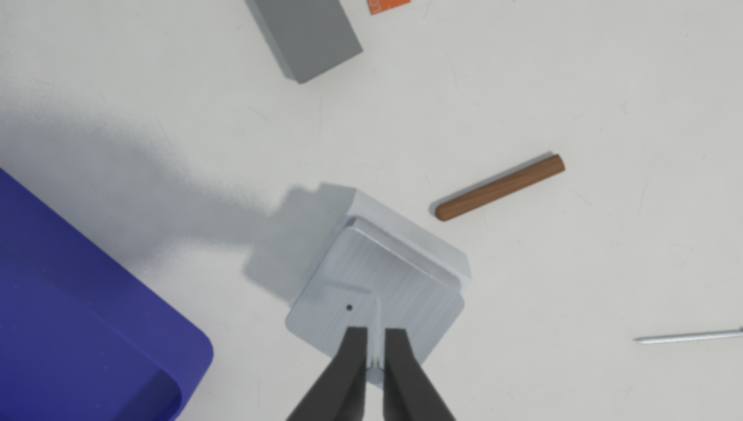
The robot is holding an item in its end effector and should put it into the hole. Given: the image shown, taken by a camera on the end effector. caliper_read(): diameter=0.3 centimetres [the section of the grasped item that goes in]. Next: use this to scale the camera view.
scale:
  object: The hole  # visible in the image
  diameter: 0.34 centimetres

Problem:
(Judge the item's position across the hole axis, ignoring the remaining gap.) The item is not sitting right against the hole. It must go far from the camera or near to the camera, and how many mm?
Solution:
Far from the camera, by 11.9 mm.

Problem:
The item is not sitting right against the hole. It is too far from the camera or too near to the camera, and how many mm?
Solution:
Too near to the camera, by 11.9 mm.

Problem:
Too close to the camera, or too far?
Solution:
Too close.

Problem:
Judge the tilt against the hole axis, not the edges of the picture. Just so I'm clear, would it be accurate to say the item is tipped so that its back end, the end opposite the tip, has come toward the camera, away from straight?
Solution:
Yes

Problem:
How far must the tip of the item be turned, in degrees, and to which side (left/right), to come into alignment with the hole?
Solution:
5 degrees, right

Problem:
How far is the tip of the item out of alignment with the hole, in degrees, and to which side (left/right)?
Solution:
5 degrees, left

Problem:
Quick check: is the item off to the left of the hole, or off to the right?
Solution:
It's off to the right.
